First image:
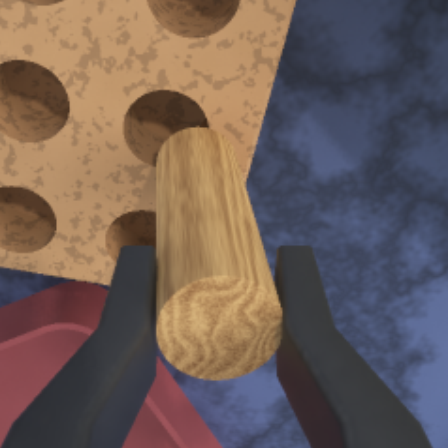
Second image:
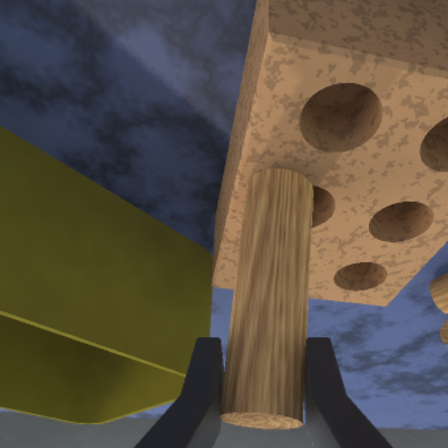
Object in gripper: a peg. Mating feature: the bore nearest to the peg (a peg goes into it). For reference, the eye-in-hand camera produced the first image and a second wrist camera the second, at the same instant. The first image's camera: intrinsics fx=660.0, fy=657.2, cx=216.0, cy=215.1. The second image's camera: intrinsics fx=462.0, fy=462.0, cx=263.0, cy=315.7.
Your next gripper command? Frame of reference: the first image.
Swing the peg's rear end 4° to the left and 5° away from the viewer, pivoting on its leading end. Shift the peg 8.2 mm to the left and 7.6 mm toward the viewer. Then push it straight in.
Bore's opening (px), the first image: (166, 130)
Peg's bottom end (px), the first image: (197, 165)
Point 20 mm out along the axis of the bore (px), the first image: (159, 169)
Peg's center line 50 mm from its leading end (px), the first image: (212, 274)
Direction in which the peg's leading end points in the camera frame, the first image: [-0.08, -0.45, 0.89]
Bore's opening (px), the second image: (302, 208)
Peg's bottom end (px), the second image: (279, 191)
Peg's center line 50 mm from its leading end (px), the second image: (266, 355)
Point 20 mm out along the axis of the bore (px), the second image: (305, 262)
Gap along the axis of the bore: 1.3 mm
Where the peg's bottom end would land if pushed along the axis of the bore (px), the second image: (279, 188)
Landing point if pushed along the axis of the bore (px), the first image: (197, 163)

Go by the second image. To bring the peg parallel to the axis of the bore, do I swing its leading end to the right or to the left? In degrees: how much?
Left, 5°

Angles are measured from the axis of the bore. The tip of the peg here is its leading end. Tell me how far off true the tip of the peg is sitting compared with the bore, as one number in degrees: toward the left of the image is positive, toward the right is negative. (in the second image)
-5°

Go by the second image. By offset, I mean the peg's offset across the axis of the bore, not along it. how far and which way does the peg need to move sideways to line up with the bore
6.5 mm right

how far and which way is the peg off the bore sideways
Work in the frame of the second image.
6.5 mm left
